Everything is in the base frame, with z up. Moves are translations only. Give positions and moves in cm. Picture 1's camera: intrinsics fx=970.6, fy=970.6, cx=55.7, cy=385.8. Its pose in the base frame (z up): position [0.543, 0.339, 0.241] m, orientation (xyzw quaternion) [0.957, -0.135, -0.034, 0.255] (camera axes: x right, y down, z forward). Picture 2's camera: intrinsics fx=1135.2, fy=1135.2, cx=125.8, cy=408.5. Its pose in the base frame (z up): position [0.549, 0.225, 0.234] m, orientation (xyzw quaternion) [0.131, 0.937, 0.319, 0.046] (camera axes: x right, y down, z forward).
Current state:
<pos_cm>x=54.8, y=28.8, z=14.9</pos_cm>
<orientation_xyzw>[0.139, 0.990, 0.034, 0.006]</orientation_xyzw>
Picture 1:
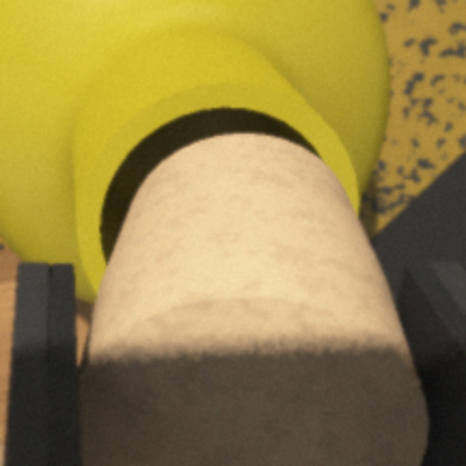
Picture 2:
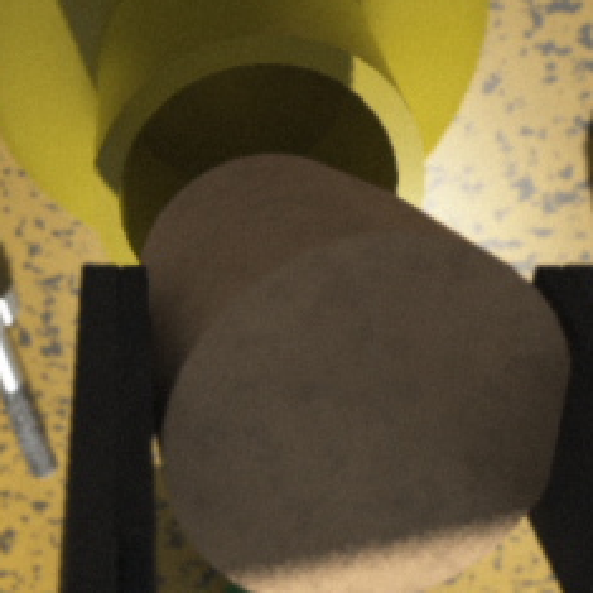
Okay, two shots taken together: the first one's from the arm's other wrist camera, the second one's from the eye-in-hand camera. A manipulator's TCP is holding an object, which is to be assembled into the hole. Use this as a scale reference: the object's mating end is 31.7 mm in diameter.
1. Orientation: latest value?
[0.139, 0.990, 0.034, 0.006]

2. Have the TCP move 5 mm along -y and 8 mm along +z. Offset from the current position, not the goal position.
x=0.0, y=-0.5, z=0.8

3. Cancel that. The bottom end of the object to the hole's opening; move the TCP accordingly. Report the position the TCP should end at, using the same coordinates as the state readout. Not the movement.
x=54.7, y=28.5, z=13.6
